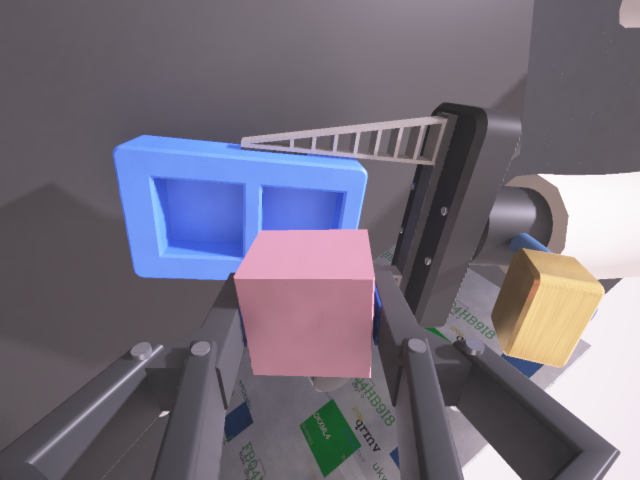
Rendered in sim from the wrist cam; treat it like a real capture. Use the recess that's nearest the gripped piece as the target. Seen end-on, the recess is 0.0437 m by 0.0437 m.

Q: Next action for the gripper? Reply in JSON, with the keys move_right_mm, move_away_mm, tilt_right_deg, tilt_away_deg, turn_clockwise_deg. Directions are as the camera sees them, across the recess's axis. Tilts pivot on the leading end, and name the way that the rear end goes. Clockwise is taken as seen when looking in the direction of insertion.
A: {"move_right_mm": -3.8, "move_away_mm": 1.6, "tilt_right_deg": 10, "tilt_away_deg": 2, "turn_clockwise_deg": 9}

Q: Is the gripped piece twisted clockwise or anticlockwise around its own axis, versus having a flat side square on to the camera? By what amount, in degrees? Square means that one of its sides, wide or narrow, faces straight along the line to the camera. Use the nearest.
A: anticlockwise, 10 deg

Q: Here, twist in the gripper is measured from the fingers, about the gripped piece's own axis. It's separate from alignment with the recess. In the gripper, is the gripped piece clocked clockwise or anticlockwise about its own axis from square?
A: anticlockwise

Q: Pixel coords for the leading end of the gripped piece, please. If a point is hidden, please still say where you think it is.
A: (315, 274)

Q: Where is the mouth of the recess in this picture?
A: (300, 227)

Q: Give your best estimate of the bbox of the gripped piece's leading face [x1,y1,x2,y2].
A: [261, 229, 365, 313]

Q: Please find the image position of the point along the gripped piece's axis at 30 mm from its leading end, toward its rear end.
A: (308, 324)

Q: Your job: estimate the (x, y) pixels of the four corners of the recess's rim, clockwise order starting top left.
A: (262, 187), (344, 193), (333, 262), (259, 259)

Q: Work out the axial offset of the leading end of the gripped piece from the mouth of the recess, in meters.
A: 0.0501 m

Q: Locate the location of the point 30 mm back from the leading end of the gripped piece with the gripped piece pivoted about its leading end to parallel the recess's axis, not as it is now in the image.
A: (324, 325)

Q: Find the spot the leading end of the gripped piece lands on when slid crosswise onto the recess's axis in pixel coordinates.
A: (307, 279)

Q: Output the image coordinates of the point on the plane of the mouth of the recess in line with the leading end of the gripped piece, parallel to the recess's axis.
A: (306, 224)
